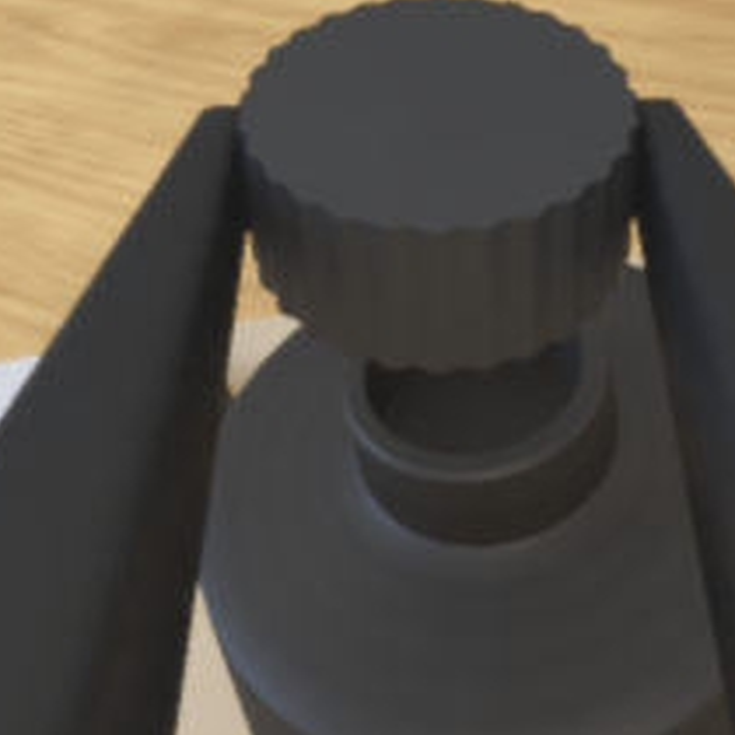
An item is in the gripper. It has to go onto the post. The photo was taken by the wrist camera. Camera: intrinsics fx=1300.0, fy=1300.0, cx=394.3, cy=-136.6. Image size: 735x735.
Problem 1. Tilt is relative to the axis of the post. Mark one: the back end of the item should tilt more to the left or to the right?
left
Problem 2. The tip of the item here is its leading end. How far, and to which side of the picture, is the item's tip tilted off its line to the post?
8.1° to the left
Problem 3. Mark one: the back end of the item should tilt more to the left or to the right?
left
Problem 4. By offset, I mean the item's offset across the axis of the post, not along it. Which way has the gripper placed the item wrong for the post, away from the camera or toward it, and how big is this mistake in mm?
Toward the camera, 4.3 mm.
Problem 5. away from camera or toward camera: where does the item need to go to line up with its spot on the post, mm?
away from camera, 4.3 mm
